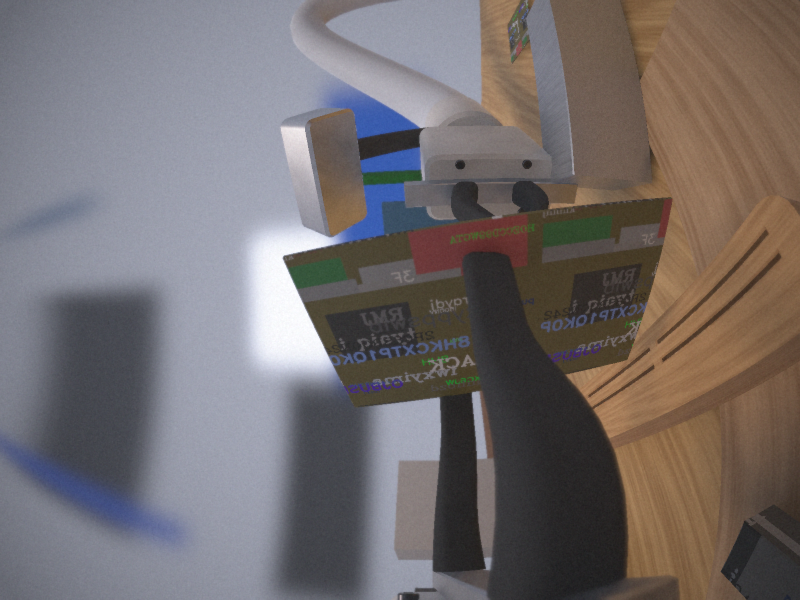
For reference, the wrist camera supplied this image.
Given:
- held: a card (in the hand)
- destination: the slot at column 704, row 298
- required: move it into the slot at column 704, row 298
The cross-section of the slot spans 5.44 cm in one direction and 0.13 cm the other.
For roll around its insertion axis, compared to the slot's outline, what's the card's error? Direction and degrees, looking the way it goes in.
Counterclockwise 19°
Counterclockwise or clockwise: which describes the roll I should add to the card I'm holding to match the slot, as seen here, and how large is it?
Clockwise, 19°.
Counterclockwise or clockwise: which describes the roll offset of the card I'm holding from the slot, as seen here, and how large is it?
Counterclockwise, 19°.
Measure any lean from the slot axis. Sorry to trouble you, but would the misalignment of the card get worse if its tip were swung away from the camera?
No
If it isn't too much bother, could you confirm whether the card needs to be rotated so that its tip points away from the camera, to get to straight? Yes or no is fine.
Yes
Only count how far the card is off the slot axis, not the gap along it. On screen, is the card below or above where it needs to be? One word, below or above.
above
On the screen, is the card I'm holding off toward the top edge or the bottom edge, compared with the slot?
top
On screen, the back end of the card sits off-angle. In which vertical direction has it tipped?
Down
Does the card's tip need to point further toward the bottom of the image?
Yes
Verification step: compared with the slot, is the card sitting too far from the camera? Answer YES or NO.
YES
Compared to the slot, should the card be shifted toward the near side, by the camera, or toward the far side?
Toward the near side, 7 mm.
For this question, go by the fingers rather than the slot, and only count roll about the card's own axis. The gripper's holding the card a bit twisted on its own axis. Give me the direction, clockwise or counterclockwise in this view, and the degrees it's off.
Counterclockwise, 10°
